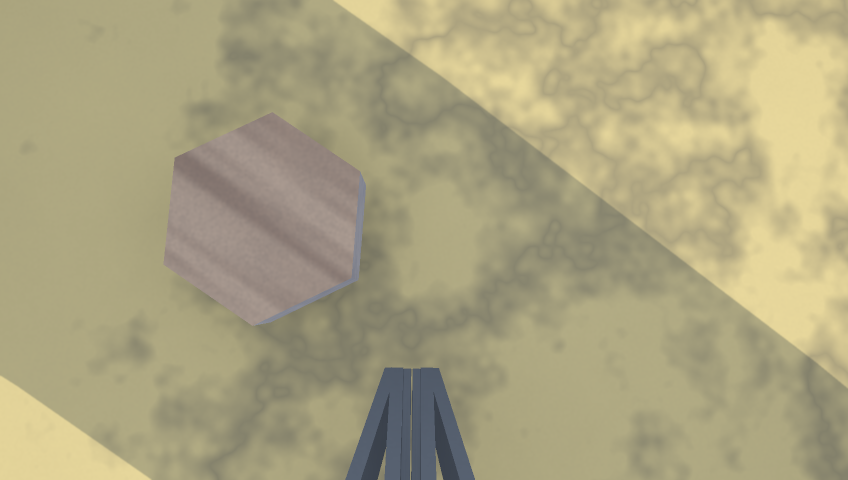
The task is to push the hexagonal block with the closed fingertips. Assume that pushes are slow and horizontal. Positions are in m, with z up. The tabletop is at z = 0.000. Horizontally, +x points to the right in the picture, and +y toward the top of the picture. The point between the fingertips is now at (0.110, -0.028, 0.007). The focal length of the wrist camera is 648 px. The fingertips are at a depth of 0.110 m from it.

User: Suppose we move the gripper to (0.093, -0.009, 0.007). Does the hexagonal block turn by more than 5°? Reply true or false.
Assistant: false
